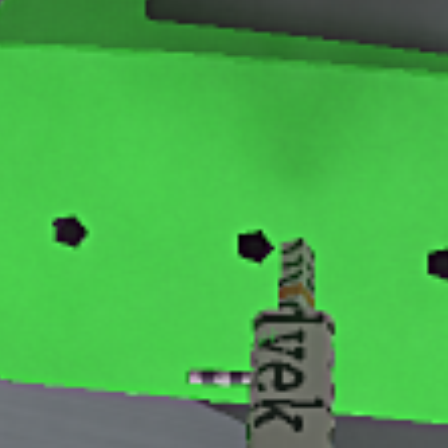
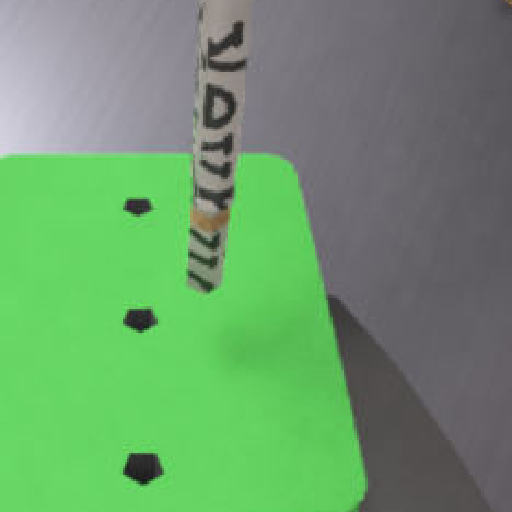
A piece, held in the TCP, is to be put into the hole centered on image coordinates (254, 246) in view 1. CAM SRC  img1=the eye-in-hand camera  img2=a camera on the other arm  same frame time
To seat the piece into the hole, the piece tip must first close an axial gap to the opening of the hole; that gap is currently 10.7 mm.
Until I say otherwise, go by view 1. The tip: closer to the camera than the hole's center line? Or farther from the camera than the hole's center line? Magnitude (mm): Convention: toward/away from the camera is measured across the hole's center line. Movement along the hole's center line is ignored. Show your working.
View 1: tip at (296, 252), hole at (254, 246)
View 2: tip at (203, 281), hole at (140, 319)
Let g be the gap along the axis, d the offset away from view 1's camera, and s the offset to the right in view 1
s ≈ 4.1 mm
In view 1 it looks -0.7 mm out along the axis: 0.5 g + 0.86 d - 0.02 s = -0.7
In view 2 it looks 3.7 mm out along the axis: 0.7 g + 0.15 d - 0.69 s = 3.7
Solving: g = 10.8 mm, d = -7.0 mm
So: 7.0 mm closer
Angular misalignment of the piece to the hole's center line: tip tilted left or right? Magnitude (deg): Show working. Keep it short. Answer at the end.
Tip at (296, 252)
30 mm back along its center line: (290, 436)
If it were straight, that would be at (246, 430)
The difference has a component of 42.8 px right
At about 12.32 px/mm, that's 42.8 / 12.32 = 3.5 mm
Its tail end leans asin(3.5 / 30) = 7° that way, so its tip points left
So: 7° left
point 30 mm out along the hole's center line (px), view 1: (202, 409)
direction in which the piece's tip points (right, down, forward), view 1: [0.03, -0.60, 0.80]
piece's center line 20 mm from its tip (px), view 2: (217, 119)
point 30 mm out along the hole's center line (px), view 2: (144, 75)
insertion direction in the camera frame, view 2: [0.00, 0.79, 0.61]
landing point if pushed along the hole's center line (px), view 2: (197, 357)
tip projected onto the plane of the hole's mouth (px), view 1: (310, 201)
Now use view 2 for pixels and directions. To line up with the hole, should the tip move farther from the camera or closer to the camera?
farther
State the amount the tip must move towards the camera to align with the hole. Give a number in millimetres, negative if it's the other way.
-5.2
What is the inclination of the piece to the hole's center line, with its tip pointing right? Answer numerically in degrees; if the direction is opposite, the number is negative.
0
